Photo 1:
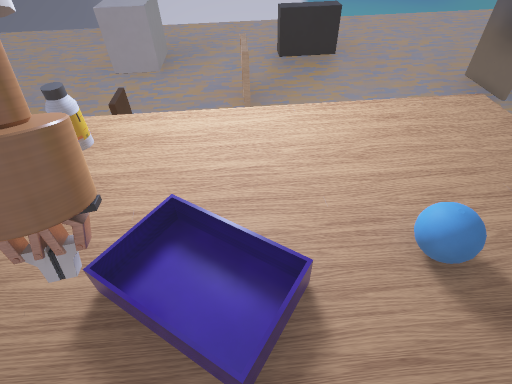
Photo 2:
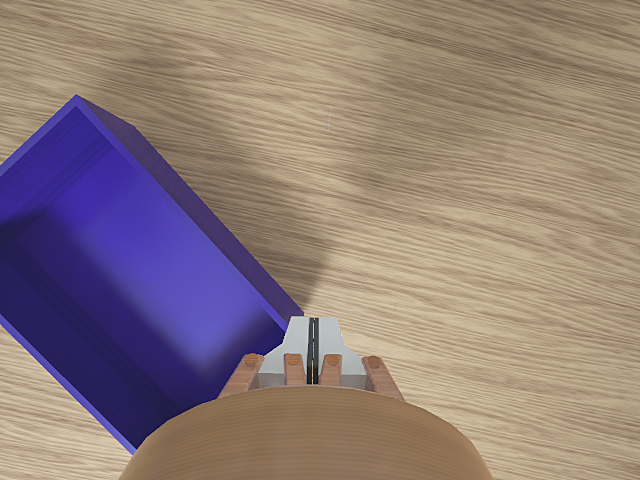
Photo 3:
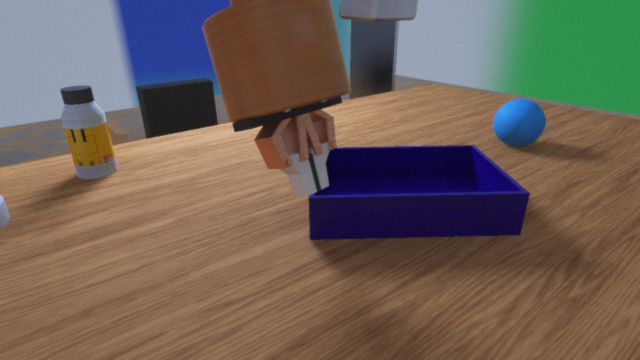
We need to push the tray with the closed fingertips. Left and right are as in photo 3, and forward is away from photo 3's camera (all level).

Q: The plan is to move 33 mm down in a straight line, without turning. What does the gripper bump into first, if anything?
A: The tray
